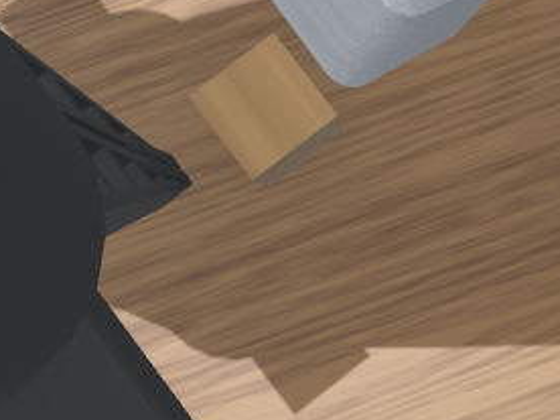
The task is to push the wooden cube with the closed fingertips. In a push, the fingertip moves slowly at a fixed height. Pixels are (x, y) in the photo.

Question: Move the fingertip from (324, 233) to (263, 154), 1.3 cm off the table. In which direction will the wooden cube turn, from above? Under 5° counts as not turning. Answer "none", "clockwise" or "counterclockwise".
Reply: clockwise

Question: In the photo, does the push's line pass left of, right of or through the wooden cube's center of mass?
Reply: Left of it

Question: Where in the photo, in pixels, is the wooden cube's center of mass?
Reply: (271, 115)

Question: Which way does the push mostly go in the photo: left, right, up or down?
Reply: up
